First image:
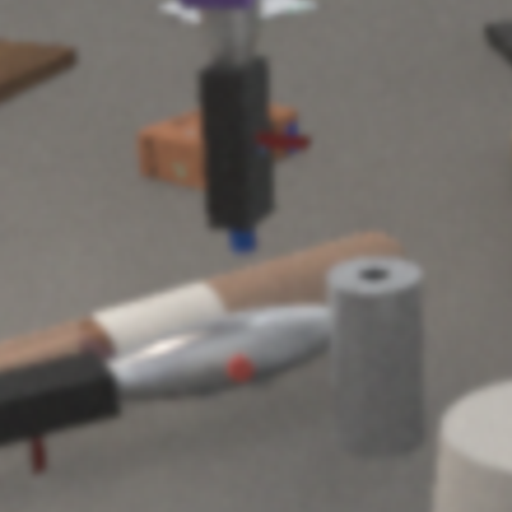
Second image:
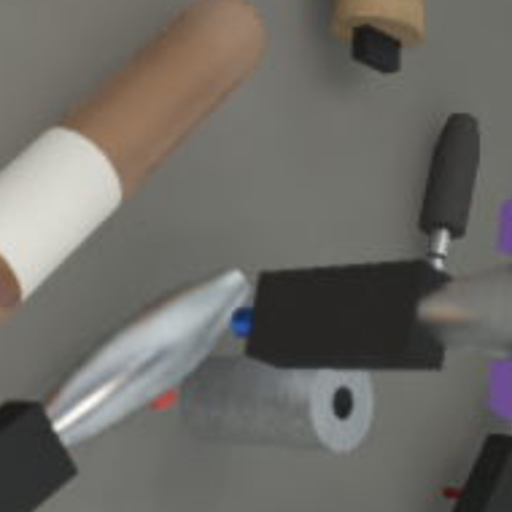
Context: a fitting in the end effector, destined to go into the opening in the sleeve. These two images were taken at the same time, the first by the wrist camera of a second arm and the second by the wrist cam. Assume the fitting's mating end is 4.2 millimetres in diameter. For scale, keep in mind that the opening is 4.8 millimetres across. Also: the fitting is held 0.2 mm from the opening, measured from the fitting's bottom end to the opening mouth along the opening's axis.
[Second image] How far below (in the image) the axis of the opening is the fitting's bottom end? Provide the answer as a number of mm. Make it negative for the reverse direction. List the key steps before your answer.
Leading end at (241, 322), opening at (343, 403)
Gap along the axis ≈ 0.2 mm
Pushed straight in, it lands at (241, 322)
Its miss has a component of 80.7 px up in the image
Scale that way ≈ 7.55 px/mm
Offset = 80.7 / 7.55 = 10.7 mm
Answer: -10.7
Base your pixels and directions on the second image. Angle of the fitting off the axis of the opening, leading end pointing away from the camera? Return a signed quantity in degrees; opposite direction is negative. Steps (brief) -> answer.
If it were straight, the fitting would be seen about 46° from end-on
It's seen about 46° from end-on
Its rear end leans 46 - 46 = 0°
Answer: 0
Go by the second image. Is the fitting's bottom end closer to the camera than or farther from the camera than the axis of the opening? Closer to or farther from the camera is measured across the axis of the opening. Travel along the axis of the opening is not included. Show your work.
The second image: leading end at (241, 322), opening at (343, 403)
The first image: leading end at (243, 249), opening at (374, 274)
Let g be the gap along the axis, d the offset away from the second image's camera, and s the offset downward in the second image
s ≈ -10.7 mm
In the second image it looks -13.0 mm out along the axis: 0.77 g + 0.63 d + 0.03 s = -13.0
In the first image it looks -19.5 mm across the axis (right is positive): 1.0 d - 0.06 s = -19.5
Solving: g = 0.0 mm, d = -20.1 mm
Answer: Closer
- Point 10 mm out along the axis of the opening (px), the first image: (372, 210)
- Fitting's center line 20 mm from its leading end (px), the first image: (236, 122)
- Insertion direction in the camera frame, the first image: [0.00, 0.94, 0.33]
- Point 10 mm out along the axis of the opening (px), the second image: (400, 404)
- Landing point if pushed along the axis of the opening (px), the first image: (243, 250)
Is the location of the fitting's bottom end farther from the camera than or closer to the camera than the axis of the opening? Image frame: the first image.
Farther
